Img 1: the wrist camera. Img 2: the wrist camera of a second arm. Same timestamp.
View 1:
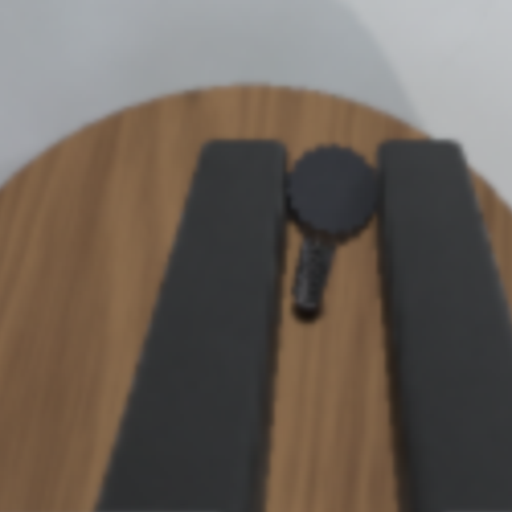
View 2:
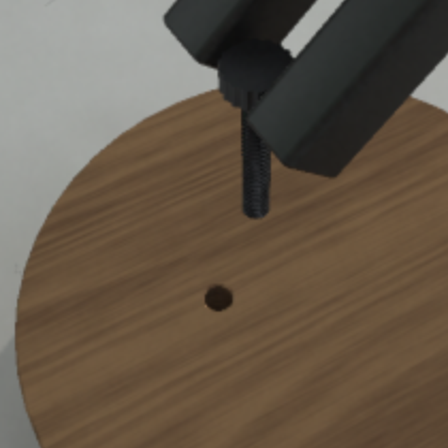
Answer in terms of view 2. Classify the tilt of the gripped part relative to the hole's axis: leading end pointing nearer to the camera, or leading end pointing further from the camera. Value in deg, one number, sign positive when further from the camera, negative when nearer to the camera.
-7
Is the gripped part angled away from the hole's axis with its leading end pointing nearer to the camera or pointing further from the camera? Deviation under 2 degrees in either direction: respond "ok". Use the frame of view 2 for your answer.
nearer
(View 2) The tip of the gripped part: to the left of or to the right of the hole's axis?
right
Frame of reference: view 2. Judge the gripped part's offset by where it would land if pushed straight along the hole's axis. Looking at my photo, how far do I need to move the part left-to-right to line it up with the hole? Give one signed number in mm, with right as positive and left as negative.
-5.4 mm
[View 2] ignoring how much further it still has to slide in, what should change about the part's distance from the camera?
make it closer
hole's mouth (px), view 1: [307, 306]
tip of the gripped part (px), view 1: [307, 291]
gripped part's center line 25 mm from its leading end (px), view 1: [331, 196]
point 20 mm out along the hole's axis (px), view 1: [305, 229]
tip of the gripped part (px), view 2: [255, 209]
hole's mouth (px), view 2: [218, 297]
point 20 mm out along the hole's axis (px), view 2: [216, 228]
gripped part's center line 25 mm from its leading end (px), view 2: [257, 77]
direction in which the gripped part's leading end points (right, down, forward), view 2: [-0.01, 0.66, 0.75]
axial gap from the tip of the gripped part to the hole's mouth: 18.5 mm
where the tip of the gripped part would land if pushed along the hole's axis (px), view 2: [254, 273]
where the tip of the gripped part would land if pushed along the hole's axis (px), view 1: [309, 360]
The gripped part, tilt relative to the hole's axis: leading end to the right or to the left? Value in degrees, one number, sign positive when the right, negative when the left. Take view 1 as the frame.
-6
